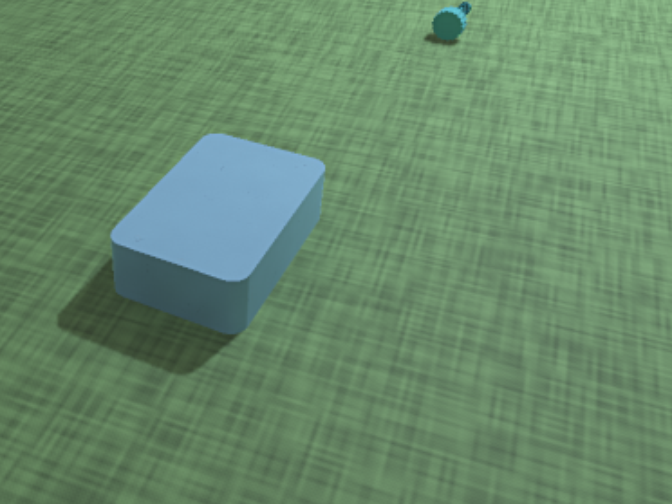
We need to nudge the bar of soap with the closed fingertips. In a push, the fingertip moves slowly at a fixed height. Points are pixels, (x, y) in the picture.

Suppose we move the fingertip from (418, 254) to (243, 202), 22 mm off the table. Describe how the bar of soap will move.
It slides, and turns counterclockwise by about 15° (seen from above).
